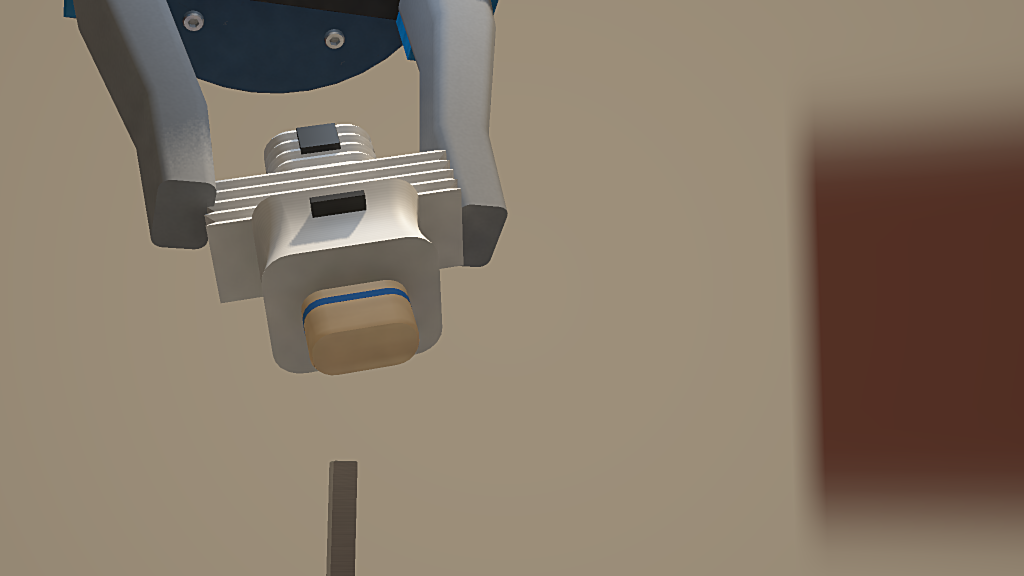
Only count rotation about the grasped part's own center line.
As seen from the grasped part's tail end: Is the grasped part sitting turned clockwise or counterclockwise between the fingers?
clockwise
